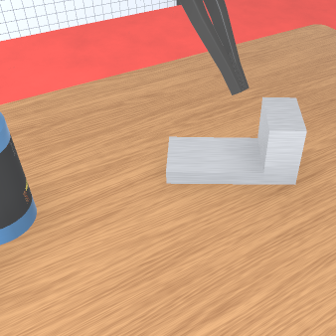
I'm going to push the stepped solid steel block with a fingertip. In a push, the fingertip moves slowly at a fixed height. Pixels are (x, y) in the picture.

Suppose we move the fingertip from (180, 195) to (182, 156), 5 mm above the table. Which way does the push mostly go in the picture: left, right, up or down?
up

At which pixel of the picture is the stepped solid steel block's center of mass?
(253, 148)

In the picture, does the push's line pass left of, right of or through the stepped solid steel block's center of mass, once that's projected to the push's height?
Left of it

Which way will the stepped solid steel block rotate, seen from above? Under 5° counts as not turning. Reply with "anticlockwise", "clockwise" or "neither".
clockwise
